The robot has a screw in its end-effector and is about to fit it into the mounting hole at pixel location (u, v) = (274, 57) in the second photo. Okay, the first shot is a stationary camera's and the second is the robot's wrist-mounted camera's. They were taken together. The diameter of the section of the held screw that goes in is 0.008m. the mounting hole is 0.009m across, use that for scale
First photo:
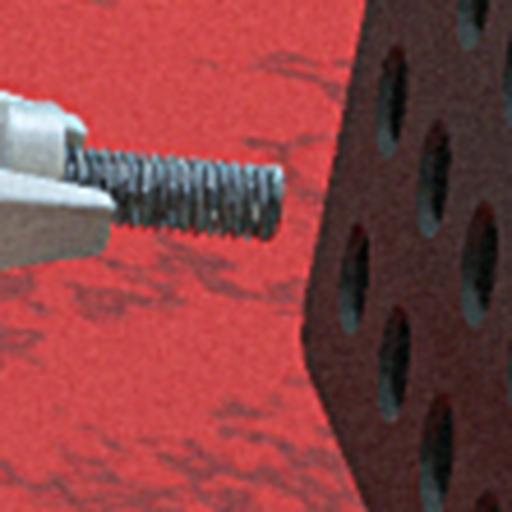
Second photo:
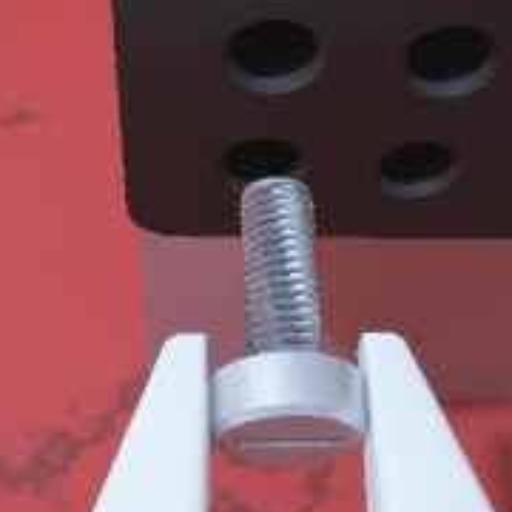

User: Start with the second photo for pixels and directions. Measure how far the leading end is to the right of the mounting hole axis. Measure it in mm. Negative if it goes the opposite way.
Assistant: -1

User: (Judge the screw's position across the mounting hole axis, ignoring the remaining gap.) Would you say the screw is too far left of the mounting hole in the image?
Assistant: Yes

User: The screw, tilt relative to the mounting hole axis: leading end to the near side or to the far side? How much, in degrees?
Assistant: near side, 0.3°

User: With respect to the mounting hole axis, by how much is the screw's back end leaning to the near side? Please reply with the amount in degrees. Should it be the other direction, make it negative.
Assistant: -0.3

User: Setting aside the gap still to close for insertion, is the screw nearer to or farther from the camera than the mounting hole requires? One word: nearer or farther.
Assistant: farther

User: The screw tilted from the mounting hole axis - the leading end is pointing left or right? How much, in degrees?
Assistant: 0.0°

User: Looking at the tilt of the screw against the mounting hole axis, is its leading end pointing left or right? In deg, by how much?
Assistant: 0.0°

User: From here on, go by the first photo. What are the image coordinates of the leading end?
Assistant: (274, 204)

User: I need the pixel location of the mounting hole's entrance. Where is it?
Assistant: (391, 100)

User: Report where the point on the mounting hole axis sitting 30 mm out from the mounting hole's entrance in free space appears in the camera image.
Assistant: (86, 67)

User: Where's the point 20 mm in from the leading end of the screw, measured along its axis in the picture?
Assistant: (72, 184)

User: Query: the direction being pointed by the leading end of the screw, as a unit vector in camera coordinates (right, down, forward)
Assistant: [0.99, 0.10, 0.14]

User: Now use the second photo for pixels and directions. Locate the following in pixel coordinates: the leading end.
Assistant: (276, 196)

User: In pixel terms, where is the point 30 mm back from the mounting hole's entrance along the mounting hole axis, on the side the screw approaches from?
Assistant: (289, 309)

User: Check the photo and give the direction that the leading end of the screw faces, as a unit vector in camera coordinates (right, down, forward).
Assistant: [0.00, -0.83, 0.55]

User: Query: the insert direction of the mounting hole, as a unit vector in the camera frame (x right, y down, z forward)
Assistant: [0.00, -0.83, 0.56]

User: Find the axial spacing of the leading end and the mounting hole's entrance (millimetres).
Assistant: 9 mm

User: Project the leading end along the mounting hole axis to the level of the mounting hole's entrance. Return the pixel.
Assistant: (272, 129)

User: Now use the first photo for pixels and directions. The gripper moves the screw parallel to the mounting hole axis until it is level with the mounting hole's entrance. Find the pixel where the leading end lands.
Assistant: (369, 214)

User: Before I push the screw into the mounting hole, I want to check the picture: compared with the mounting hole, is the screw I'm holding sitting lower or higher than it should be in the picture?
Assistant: lower

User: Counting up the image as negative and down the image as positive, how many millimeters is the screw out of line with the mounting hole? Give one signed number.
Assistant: +11 mm
